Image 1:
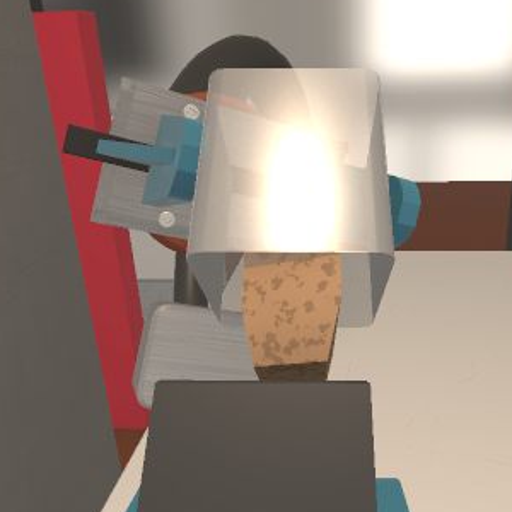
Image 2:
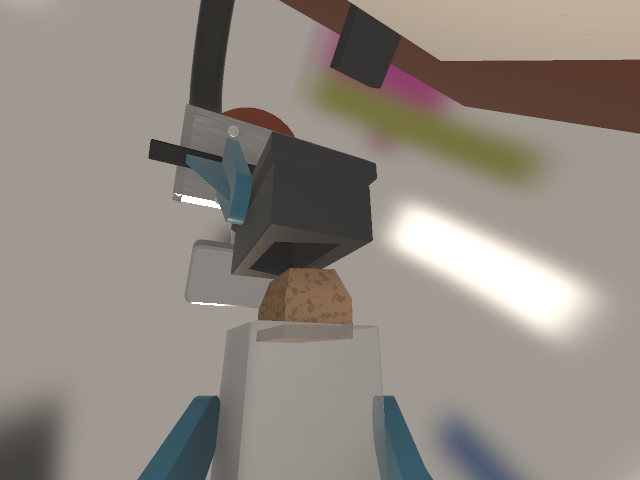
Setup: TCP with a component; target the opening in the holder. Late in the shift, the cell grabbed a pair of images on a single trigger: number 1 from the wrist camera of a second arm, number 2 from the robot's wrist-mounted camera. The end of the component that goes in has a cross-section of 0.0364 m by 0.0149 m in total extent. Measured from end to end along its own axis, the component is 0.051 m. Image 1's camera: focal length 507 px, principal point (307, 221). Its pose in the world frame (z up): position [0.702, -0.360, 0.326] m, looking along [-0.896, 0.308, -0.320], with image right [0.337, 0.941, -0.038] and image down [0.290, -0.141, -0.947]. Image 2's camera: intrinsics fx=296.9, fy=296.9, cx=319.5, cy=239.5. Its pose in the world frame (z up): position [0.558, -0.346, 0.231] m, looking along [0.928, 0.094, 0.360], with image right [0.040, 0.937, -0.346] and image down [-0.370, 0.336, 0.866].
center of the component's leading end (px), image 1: (292, 379)
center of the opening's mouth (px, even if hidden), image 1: (275, 409)
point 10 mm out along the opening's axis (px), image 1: (277, 347)
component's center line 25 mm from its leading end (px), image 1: (294, 243)
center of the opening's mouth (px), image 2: (289, 261)
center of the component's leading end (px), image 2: (296, 277)
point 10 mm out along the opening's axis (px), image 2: (287, 295)
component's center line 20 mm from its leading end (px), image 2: (294, 350)
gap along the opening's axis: 4.7 mm
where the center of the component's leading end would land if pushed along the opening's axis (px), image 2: (297, 262)
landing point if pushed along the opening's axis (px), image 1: (291, 409)
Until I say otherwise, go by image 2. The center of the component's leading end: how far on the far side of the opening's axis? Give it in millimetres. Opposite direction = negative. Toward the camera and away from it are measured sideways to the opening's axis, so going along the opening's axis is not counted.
1.0
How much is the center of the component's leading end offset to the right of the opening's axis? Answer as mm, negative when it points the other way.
2.4
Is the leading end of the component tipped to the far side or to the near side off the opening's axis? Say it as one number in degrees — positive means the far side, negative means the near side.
0
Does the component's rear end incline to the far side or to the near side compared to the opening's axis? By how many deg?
0°
